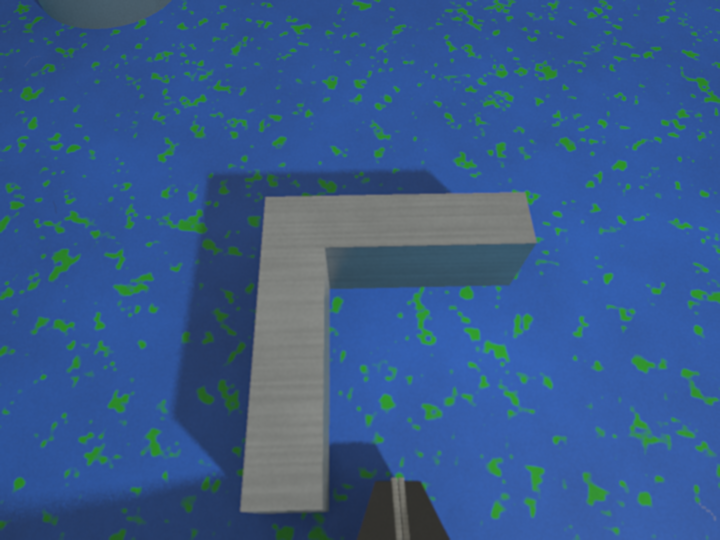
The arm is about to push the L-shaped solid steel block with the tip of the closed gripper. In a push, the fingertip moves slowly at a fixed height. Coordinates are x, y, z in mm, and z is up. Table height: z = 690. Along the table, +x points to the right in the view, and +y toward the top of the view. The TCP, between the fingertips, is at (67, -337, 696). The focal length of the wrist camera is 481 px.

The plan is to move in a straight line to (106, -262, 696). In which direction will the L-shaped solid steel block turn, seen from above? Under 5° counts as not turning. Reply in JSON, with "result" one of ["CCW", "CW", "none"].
{"result": "CCW"}
